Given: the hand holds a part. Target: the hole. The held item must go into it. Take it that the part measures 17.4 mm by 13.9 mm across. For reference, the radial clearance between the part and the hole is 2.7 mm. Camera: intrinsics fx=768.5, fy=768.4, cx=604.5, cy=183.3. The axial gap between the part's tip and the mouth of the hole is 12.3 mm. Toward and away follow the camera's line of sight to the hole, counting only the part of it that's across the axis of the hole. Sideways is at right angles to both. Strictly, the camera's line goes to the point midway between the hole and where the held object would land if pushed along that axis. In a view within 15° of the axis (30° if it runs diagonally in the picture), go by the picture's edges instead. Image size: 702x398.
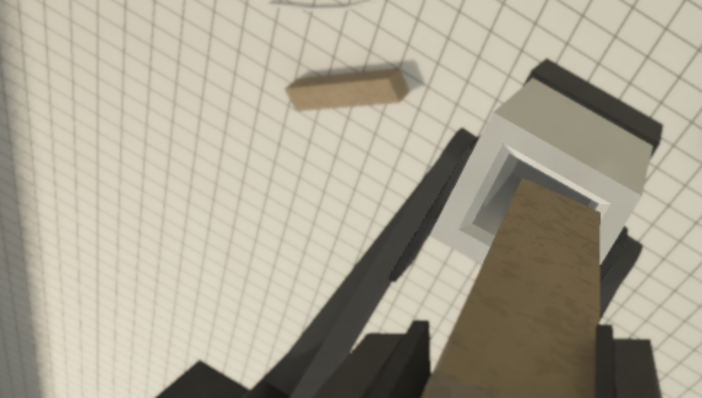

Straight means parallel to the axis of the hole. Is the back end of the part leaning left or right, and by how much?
Right, 4°

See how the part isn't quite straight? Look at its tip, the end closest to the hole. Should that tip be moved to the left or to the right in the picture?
Right

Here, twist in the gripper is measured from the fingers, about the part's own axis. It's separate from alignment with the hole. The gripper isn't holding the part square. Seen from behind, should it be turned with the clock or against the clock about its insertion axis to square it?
It should be turned against the clock.

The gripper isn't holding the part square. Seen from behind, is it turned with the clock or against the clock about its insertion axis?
It's turned with the clock.

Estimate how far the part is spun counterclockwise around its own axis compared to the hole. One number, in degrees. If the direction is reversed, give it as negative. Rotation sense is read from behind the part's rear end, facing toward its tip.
4

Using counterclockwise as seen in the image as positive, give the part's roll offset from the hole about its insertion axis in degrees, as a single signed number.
4

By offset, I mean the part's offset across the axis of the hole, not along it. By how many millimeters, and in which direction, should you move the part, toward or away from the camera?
5 mm away from the camera

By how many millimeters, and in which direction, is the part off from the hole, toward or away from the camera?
5 mm toward the camera

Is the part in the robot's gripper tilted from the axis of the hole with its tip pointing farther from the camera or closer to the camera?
Farther
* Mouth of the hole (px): [533, 216]
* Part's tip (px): [547, 224]
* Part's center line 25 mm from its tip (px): [538, 264]
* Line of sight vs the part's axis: 17°
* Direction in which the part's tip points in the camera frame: [0.00, -0.23, 0.97]
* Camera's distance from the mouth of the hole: 17.2 cm
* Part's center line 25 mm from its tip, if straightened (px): [521, 275]
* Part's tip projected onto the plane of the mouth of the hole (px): [558, 204]
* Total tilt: 8°
